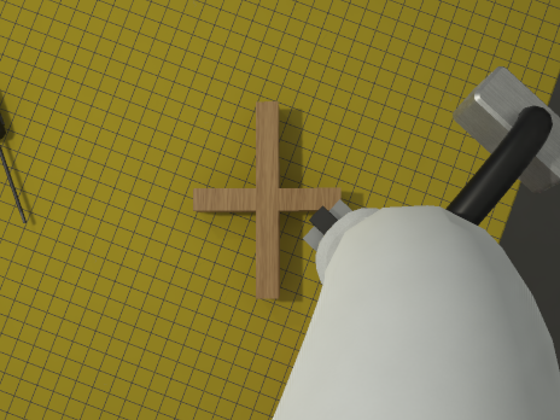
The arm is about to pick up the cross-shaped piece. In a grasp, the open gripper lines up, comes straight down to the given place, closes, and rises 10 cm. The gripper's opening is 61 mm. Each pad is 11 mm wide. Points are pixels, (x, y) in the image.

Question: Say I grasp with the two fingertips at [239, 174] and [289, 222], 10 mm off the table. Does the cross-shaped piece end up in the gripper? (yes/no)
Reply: yes
